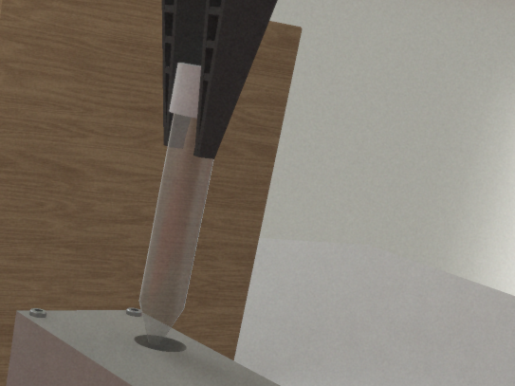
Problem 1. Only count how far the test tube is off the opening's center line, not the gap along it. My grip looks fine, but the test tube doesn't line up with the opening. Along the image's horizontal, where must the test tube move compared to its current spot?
To the right of it.

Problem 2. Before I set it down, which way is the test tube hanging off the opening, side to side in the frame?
Left

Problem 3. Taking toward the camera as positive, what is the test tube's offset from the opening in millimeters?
1.9 mm
